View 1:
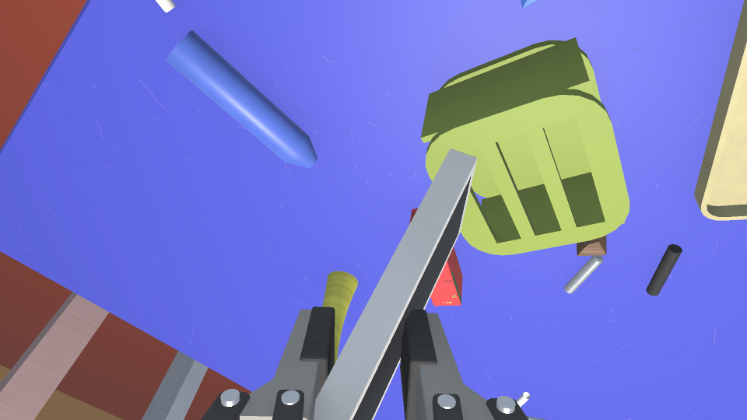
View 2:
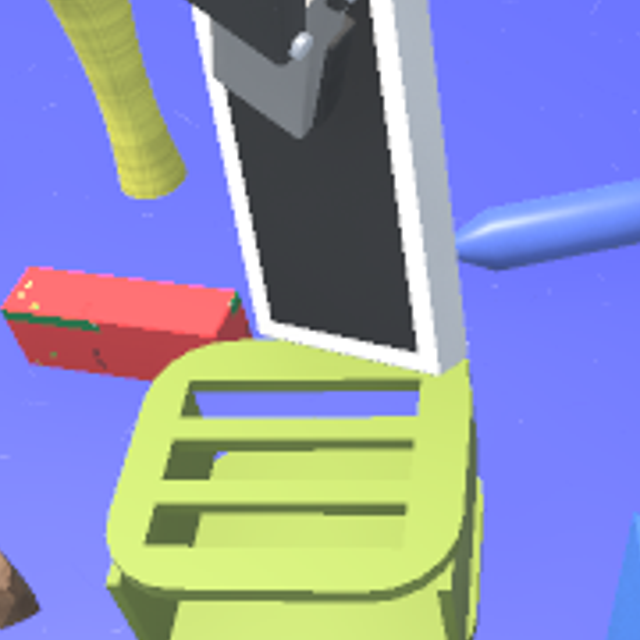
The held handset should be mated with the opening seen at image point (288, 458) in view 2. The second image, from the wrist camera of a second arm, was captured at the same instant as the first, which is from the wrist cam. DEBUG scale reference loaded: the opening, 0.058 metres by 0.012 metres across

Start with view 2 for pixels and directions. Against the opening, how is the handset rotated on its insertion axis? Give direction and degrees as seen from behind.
Clockwise 30°
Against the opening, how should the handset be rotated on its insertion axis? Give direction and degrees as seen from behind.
Anticlockwise 30°
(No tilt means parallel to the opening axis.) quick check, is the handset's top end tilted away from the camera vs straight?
yes
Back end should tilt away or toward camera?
toward
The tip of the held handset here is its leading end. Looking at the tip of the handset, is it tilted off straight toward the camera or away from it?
Toward
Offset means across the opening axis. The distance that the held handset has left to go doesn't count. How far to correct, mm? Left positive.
22.8 mm
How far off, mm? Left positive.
-22.8 mm
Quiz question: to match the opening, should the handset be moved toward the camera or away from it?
Toward it
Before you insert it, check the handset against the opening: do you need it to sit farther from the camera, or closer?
Closer
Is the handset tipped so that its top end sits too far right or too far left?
right
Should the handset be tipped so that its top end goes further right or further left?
left
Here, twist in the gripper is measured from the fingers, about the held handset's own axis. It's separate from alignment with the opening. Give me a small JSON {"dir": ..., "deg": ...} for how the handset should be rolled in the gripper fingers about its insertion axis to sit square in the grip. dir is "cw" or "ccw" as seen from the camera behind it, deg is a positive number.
{"dir": "cw", "deg": 5}
